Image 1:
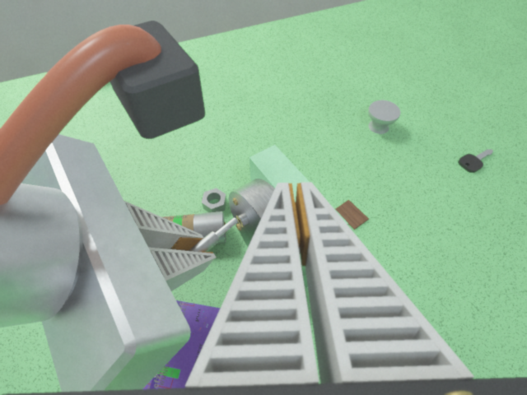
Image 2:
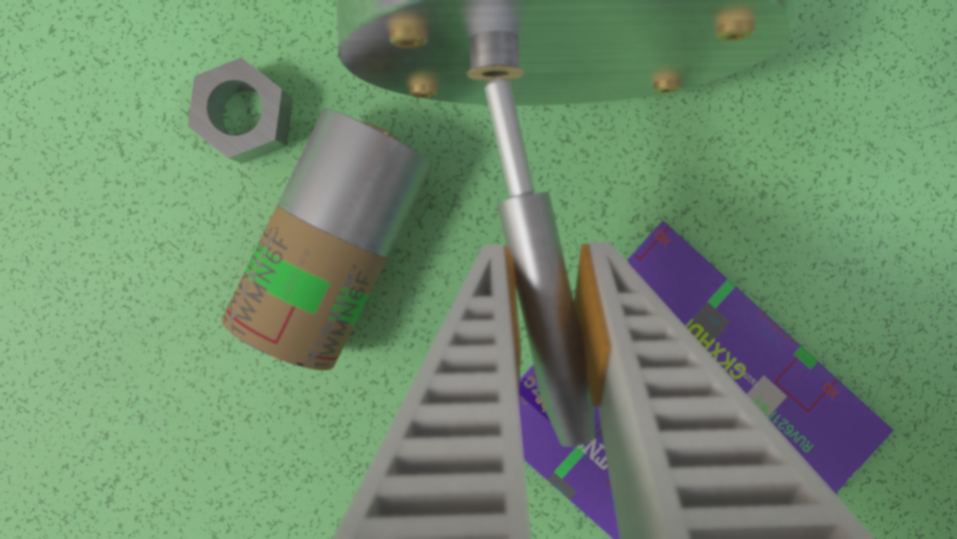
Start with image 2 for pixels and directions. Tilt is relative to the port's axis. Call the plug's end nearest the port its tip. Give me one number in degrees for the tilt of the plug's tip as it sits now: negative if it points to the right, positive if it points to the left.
+12°

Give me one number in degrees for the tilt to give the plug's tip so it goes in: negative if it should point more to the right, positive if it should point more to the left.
-12°

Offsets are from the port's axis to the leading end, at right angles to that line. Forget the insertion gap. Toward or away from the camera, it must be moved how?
Away from the camera
